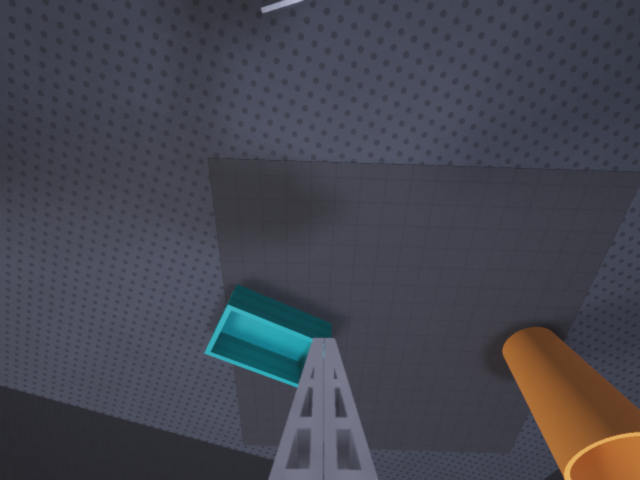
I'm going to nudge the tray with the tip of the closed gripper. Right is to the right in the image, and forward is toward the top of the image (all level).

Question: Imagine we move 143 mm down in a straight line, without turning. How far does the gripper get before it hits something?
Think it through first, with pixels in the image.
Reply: Path of the gripper's tip: [323, 353] to [324, 218]
Height above the table: 130 mm to -13 mm
After 131 mm, a finger hits the table at [318, 214].
Answer: About 131 mm
